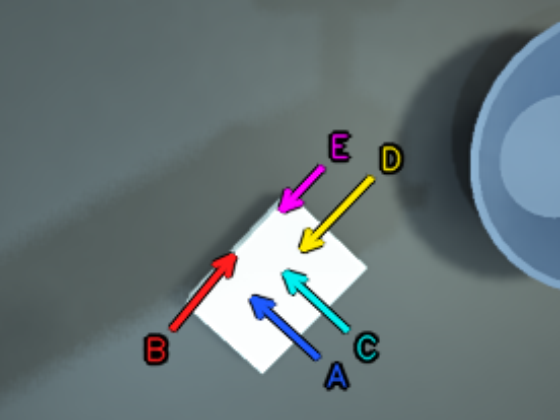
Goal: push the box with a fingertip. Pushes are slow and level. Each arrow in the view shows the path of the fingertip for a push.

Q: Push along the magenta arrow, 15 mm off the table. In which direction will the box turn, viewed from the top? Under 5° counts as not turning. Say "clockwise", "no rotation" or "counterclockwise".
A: counterclockwise
